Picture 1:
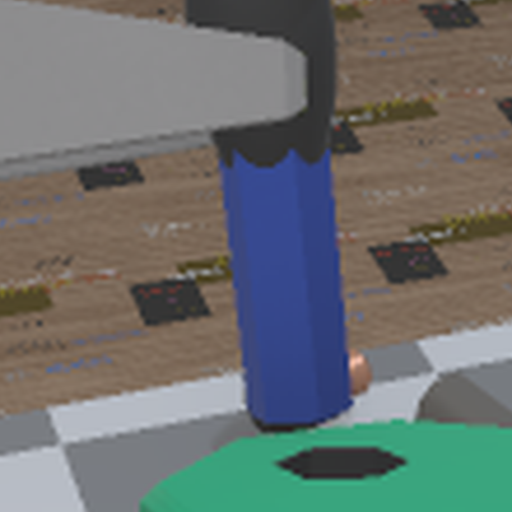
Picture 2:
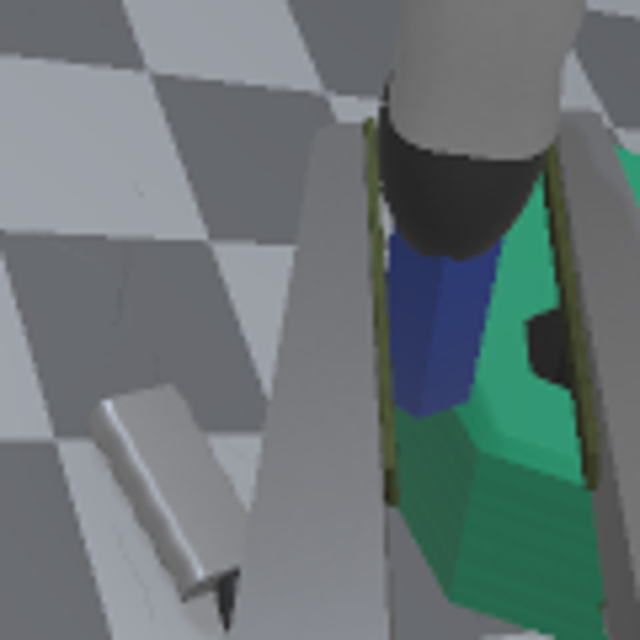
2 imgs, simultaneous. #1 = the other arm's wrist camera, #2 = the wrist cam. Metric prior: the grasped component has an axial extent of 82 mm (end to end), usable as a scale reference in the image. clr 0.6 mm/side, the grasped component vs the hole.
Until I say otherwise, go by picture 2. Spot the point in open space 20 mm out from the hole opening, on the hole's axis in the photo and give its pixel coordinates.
(627, 176)
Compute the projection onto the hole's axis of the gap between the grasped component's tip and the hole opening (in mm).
0.8
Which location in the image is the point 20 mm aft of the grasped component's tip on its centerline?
(449, 213)
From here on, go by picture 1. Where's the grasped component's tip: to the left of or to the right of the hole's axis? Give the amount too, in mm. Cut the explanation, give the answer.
3.0 mm left
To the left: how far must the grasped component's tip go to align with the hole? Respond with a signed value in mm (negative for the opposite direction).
-3.0
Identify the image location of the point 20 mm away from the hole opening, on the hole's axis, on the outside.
(332, 184)
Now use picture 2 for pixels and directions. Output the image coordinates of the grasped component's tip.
(422, 374)
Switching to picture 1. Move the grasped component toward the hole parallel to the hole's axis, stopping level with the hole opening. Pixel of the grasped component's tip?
(301, 421)
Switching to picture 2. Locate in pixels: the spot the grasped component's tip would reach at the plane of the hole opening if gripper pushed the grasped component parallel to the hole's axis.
(421, 380)
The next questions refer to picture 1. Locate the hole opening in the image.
(341, 462)
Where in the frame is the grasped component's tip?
(300, 412)
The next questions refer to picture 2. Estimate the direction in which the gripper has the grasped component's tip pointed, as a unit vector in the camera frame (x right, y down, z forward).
[-0.13, 0.62, 0.78]
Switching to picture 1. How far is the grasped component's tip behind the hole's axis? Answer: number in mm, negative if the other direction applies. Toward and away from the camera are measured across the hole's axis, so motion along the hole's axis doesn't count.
13.1
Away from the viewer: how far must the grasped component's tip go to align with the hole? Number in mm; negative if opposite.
-13.1
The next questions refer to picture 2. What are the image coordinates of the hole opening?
(583, 347)
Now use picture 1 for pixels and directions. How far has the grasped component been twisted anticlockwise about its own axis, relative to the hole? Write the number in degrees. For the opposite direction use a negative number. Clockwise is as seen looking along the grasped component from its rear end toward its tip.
-8
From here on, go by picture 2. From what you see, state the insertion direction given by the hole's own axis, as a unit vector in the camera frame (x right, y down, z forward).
[-0.12, 0.66, 0.74]
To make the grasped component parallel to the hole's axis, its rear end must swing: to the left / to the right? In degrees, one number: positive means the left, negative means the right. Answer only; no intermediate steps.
1
